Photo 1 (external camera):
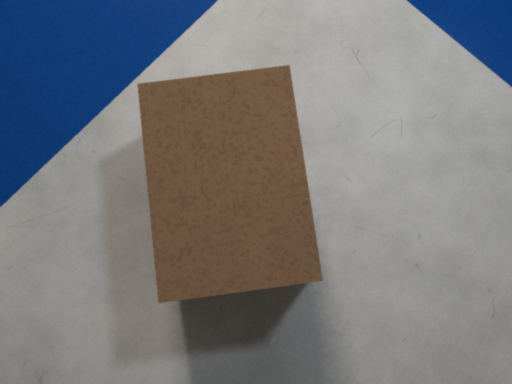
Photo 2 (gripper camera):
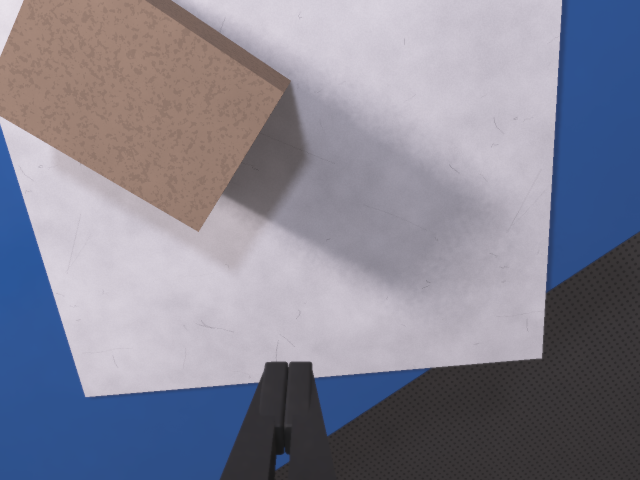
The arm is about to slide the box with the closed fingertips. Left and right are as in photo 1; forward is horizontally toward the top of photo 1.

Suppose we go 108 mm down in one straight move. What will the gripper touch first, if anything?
Nothing
